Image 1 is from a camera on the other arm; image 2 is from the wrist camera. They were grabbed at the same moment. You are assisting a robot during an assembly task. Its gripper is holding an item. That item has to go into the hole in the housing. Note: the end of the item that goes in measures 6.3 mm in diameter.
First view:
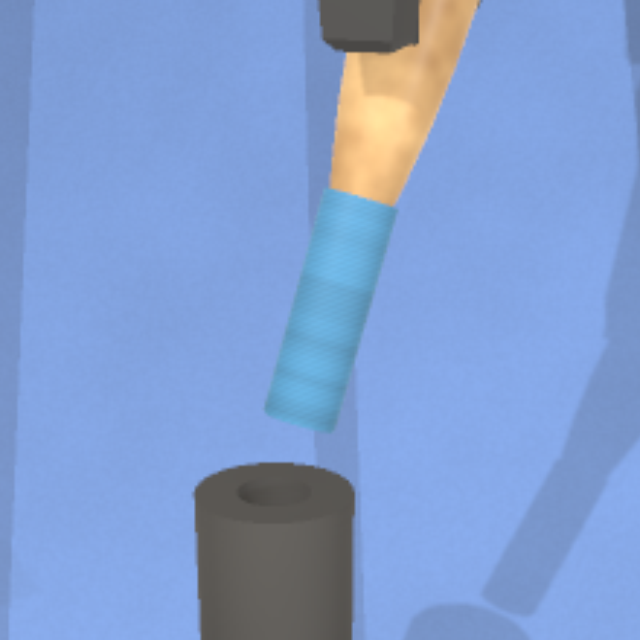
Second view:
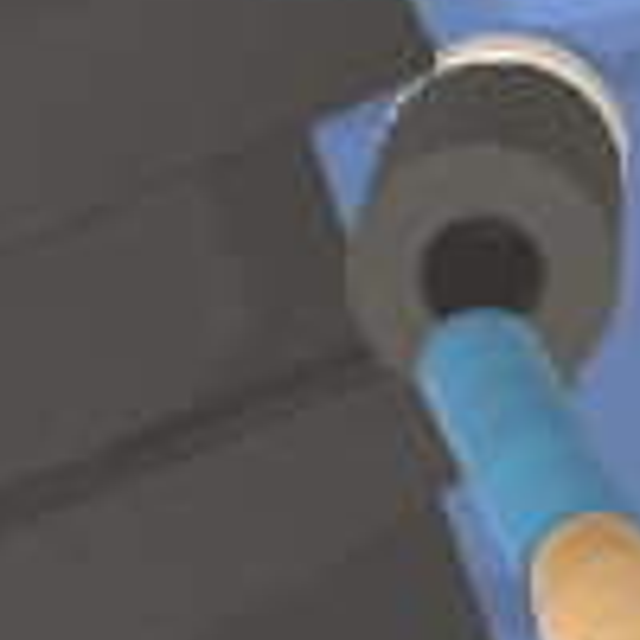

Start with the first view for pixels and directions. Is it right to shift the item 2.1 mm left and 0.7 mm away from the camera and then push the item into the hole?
Not yet. Swing the item's back end 16.3 degrees left and 13.7 degrees toward the camera, pivoting on its leading end. Then make that move, and slide it straight in.
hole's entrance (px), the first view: (274, 491)
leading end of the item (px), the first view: (298, 422)
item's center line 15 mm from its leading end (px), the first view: (348, 244)
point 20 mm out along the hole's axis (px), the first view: (270, 259)
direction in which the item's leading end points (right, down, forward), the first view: [-0.28, 0.93, 0.26]
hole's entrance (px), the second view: (482, 277)
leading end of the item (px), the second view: (478, 362)
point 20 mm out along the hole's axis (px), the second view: (457, 415)
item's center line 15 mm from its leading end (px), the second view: (564, 520)
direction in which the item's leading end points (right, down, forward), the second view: [-0.32, -0.56, 0.76]
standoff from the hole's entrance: 6.6 mm
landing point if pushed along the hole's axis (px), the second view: (486, 319)
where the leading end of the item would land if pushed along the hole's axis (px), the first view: (299, 494)
